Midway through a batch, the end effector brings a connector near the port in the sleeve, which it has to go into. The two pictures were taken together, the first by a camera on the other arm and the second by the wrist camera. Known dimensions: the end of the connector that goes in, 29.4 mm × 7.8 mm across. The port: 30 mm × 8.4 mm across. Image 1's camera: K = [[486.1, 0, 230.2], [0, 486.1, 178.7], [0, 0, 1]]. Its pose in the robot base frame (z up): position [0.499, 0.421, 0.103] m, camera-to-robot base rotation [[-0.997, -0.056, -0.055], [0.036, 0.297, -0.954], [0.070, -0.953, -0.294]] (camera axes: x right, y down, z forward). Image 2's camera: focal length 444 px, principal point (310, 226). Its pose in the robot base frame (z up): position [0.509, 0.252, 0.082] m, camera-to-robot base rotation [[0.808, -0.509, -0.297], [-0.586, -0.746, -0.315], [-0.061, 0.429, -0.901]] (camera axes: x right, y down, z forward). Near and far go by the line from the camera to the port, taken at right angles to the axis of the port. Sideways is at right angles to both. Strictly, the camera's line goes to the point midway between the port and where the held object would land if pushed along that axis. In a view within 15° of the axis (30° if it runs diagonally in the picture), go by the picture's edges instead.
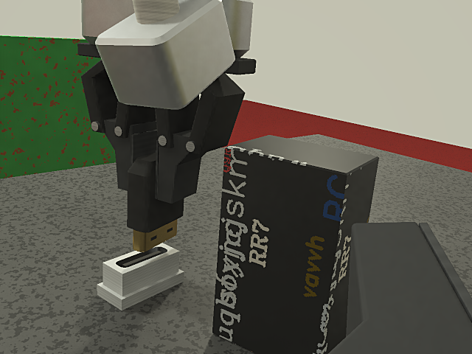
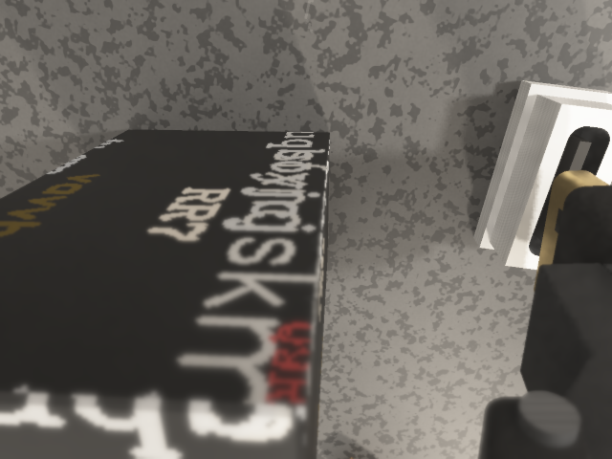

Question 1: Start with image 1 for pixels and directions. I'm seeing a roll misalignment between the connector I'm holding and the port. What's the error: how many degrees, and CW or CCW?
10° CCW
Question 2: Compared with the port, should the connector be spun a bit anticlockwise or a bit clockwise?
clockwise
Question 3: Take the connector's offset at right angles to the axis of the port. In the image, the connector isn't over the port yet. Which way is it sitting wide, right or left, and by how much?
Right, 6.4 mm
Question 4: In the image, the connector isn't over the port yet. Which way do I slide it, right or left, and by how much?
Left, 6.4 mm
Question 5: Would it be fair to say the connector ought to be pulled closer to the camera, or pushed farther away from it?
pulled
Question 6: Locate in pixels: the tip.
(155, 241)
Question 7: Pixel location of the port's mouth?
(142, 256)
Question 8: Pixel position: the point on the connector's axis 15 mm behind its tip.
(156, 214)
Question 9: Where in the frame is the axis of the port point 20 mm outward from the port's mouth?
(143, 220)
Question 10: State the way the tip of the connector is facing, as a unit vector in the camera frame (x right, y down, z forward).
[-0.07, 0.95, 0.29]
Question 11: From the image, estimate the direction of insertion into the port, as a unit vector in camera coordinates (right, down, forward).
[-0.07, 0.95, 0.29]
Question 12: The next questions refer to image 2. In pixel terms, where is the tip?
(561, 237)
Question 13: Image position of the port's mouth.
(567, 196)
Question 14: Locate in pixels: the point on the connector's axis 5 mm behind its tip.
(572, 249)
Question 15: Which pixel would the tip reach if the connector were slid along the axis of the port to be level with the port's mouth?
(547, 223)
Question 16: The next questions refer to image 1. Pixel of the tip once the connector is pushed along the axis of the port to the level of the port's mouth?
(155, 253)
